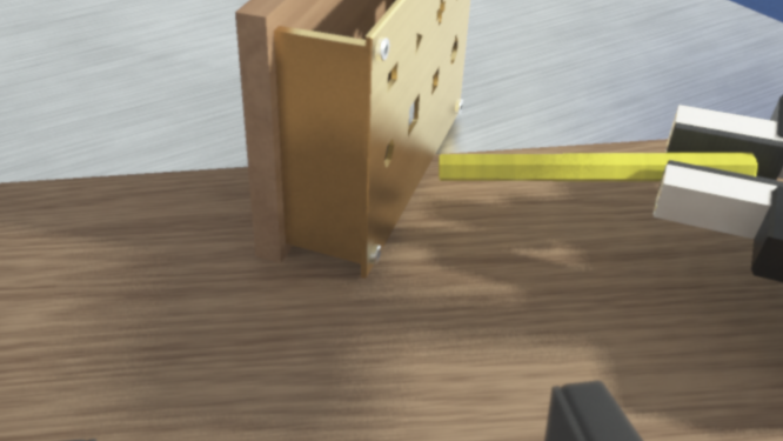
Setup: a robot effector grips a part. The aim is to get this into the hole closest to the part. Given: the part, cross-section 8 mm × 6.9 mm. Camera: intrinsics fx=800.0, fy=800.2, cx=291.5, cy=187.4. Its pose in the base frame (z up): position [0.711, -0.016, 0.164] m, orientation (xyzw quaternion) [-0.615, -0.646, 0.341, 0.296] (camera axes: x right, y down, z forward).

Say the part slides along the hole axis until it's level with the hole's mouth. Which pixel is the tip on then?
(390, 156)

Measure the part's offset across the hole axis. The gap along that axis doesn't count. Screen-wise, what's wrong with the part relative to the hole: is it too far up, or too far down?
It's too far down on the screen.

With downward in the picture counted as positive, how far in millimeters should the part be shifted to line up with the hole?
-1.0 mm

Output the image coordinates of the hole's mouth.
(389, 153)

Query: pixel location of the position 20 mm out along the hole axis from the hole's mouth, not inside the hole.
(458, 168)

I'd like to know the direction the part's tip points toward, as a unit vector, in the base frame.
[-0.05, -1.00, -0.04]

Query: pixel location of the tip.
(439, 167)

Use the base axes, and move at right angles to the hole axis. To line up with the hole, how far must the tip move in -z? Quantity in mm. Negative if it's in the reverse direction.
-2.0

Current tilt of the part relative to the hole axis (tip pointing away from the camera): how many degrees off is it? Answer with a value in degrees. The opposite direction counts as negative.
-14

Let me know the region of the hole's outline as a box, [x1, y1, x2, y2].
[384, 138, 394, 167]

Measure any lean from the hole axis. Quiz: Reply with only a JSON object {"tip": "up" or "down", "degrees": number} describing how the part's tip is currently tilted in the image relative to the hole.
{"tip": "down", "degrees": 12}

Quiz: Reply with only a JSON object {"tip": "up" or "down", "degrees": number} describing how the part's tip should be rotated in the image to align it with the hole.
{"tip": "up", "degrees": 12}

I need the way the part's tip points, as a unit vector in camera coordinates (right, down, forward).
[-0.99, 0.00, 0.14]

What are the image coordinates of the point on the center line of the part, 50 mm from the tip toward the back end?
(625, 167)

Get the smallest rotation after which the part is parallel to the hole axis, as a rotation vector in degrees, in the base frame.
[-2, 1, -18]

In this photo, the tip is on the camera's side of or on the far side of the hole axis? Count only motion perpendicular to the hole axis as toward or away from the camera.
Far side

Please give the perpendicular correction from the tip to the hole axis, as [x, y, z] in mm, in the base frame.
[1.0, -0.4, 2.0]

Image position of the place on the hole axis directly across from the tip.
(438, 163)
